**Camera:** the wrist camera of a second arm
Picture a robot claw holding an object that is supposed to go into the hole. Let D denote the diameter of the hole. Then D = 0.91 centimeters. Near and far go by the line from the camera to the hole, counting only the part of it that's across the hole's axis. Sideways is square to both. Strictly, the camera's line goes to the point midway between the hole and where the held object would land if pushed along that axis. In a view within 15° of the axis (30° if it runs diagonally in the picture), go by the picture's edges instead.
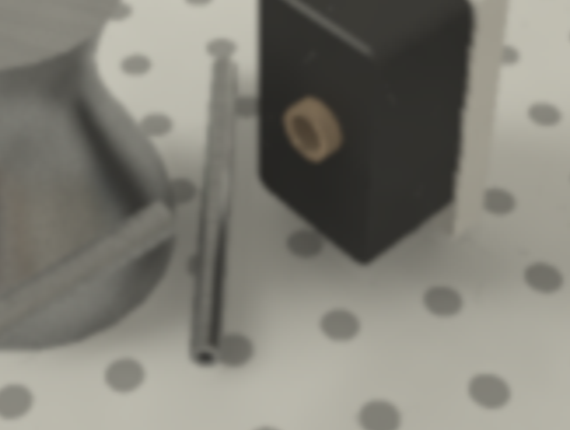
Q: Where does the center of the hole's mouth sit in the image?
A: (305, 134)
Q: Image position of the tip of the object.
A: (164, 218)
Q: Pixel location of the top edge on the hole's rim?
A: (294, 116)
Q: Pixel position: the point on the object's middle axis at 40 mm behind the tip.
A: (2, 316)
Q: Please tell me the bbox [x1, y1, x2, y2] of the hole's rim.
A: [291, 115, 319, 152]
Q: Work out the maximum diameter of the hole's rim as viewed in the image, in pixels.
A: 42 px
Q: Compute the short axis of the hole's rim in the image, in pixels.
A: 21 px
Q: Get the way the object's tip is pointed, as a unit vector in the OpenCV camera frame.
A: [0.77, -0.35, 0.53]
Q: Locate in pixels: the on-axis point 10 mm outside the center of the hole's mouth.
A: (272, 155)
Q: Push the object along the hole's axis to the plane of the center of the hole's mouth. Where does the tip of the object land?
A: (303, 128)
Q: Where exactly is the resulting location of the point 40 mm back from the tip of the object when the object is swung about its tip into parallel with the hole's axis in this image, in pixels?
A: (3, 322)
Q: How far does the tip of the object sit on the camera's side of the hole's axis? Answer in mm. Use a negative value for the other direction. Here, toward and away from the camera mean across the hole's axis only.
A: 0.9
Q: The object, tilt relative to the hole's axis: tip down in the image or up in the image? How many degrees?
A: down, 1.6°
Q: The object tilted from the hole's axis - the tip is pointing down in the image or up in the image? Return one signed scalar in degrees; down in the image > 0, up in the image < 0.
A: 1.6
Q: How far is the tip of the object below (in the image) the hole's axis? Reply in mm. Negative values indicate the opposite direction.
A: -1.3
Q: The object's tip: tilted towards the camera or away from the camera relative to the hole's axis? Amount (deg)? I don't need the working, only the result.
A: away, 2.0°
